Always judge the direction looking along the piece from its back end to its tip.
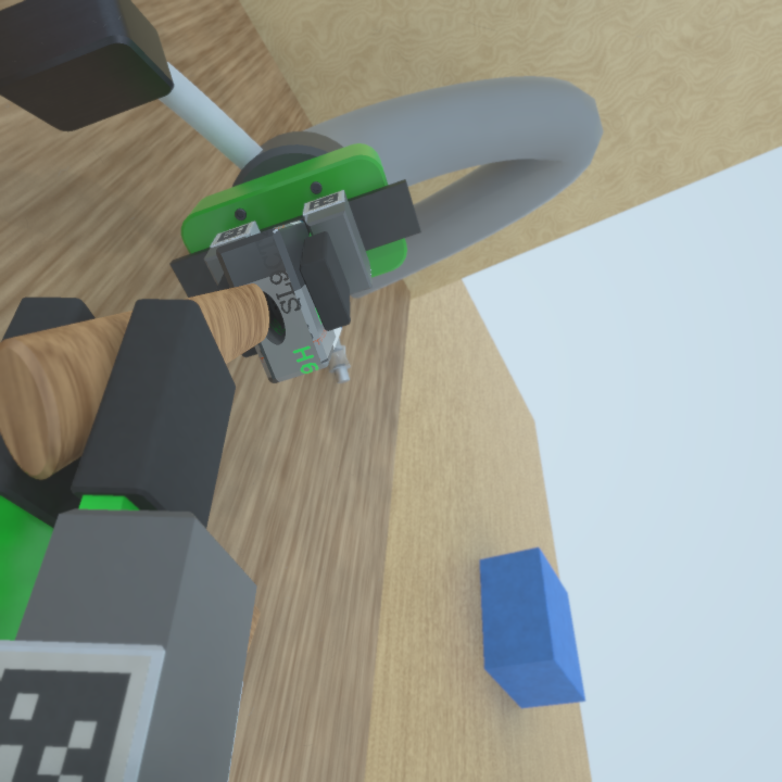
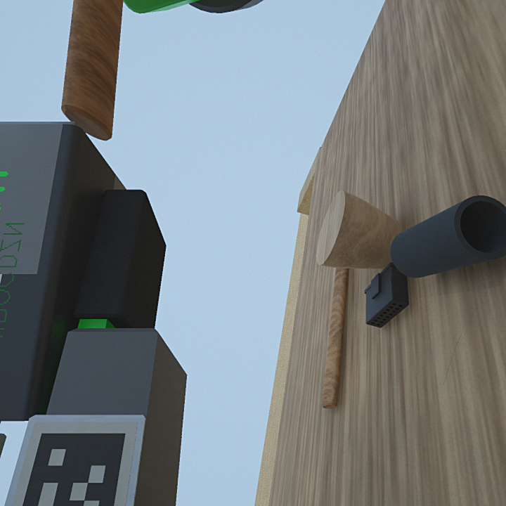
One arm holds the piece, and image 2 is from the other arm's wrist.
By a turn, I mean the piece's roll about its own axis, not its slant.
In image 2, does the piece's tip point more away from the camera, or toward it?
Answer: Toward

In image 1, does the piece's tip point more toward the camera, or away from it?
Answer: Away

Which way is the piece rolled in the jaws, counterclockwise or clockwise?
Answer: Counterclockwise
